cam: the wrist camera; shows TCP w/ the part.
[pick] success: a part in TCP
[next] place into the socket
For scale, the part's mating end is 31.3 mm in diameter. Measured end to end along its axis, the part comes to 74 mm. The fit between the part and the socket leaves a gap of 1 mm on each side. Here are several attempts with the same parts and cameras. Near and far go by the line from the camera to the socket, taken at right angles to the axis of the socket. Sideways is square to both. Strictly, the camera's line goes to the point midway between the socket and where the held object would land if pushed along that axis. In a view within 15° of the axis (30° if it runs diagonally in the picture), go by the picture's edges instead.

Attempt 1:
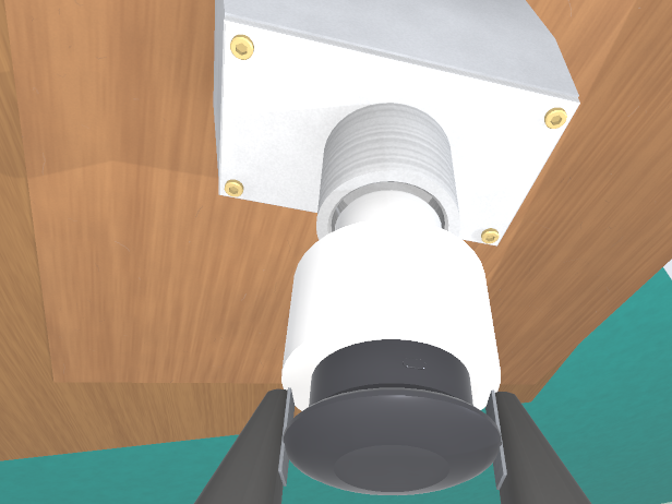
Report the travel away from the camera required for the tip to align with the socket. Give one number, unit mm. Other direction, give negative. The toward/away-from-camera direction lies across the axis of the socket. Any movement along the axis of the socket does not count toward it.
0.0
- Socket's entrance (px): [387, 230]
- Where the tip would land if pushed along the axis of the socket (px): [387, 230]

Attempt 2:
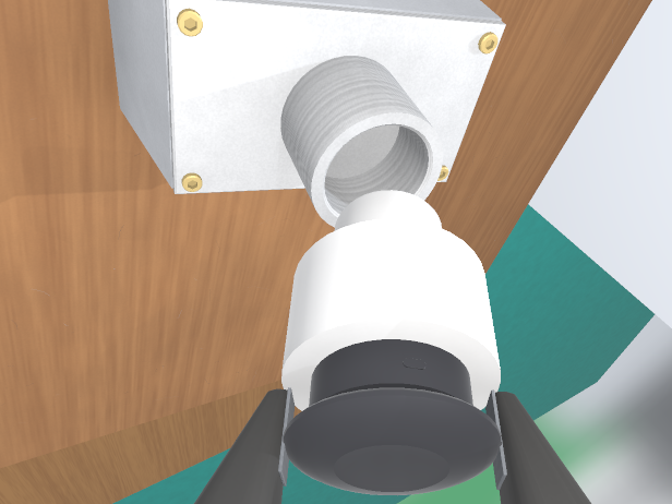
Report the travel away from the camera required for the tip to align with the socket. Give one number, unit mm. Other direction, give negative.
-6.0
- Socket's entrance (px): [378, 178]
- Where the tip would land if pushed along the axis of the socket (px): [370, 200]

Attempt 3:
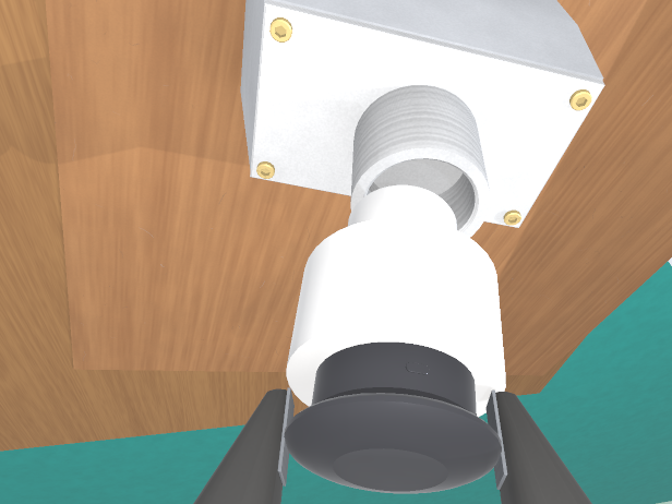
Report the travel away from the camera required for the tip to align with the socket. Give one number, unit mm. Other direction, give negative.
2.8
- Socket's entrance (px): [419, 207]
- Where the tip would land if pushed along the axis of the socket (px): [401, 201]

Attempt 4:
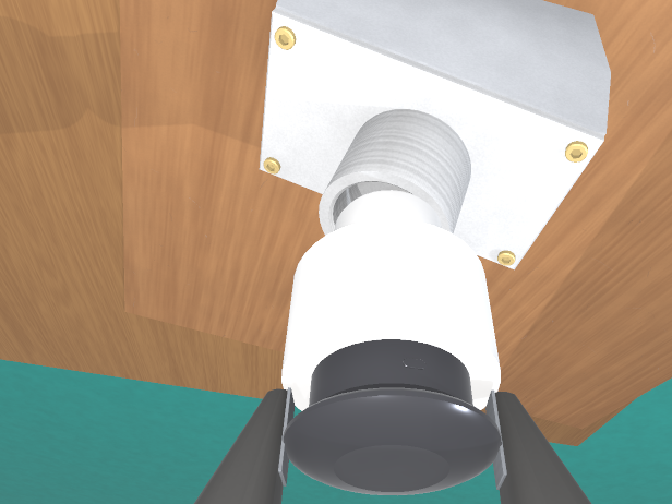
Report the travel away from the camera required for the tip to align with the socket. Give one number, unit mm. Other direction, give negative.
6.0
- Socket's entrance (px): [382, 228]
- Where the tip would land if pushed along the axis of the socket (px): [393, 217]

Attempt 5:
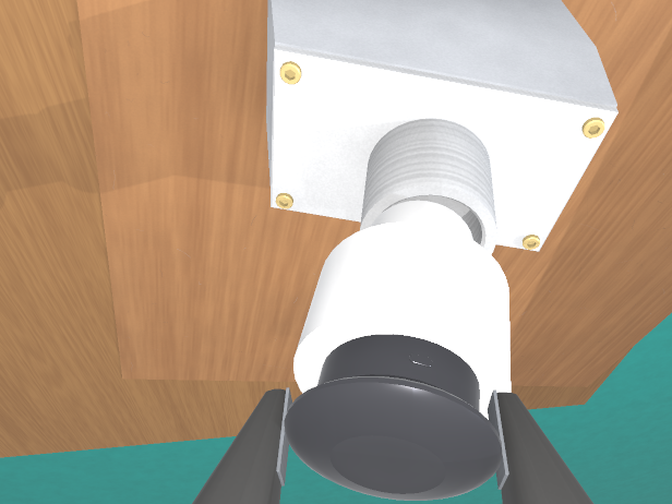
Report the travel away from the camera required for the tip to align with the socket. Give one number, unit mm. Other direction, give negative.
4.2
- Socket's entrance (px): [427, 240]
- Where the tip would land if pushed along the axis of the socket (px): [420, 230]

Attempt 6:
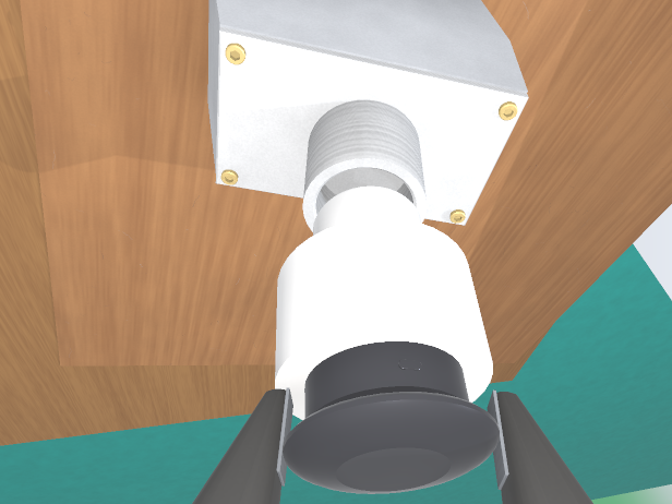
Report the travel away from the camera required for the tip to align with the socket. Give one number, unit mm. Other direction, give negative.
15.7
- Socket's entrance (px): [364, 210]
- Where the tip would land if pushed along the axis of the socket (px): [365, 172]

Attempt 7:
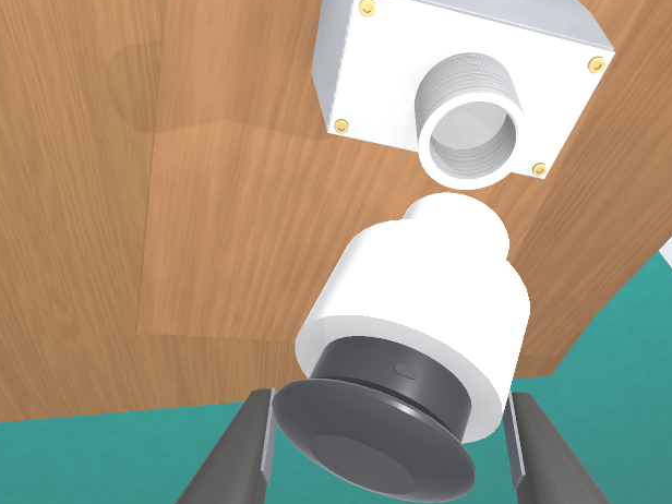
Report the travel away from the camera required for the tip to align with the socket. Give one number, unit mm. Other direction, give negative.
17.2
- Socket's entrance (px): [472, 144]
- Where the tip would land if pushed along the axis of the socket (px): [437, 111]

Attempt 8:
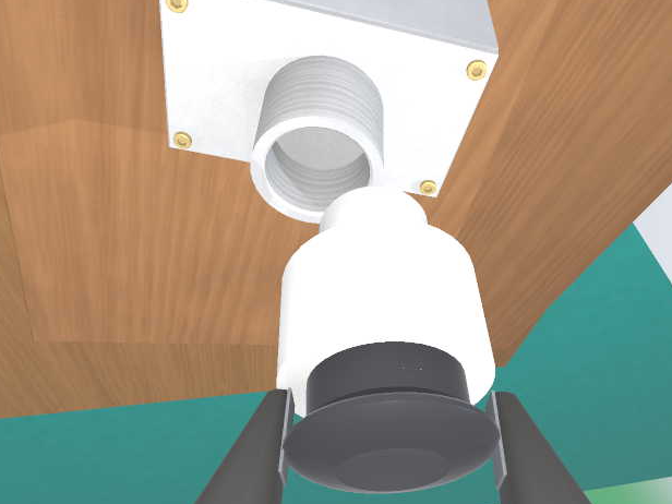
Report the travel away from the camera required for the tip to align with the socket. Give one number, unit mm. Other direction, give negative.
1.5
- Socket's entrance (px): [317, 175]
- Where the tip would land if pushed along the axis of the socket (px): [373, 174]
